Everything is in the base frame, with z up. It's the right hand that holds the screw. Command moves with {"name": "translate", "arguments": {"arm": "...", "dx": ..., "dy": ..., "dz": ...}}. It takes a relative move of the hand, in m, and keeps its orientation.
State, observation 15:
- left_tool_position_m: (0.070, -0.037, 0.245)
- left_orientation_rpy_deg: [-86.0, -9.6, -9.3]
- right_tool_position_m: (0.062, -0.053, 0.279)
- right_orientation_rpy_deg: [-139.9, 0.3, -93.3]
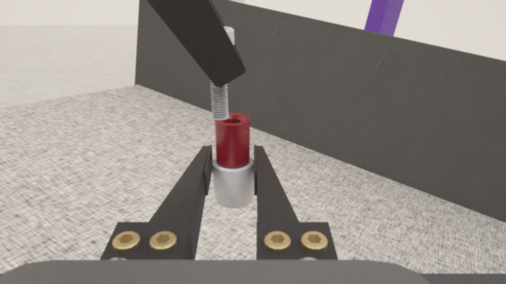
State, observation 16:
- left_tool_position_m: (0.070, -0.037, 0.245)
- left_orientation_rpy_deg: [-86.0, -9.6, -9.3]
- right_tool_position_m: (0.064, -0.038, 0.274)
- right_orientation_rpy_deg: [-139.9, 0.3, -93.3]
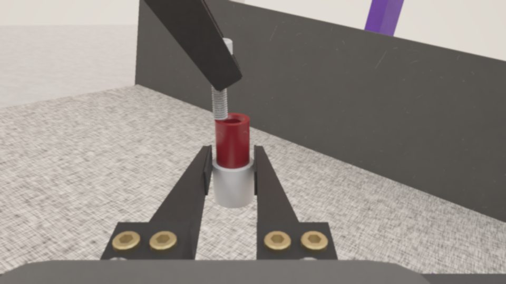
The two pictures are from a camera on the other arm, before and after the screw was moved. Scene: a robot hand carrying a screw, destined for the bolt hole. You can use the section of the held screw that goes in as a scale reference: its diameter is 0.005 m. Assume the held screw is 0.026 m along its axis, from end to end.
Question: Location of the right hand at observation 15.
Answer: (0.062, -0.053, 0.279)
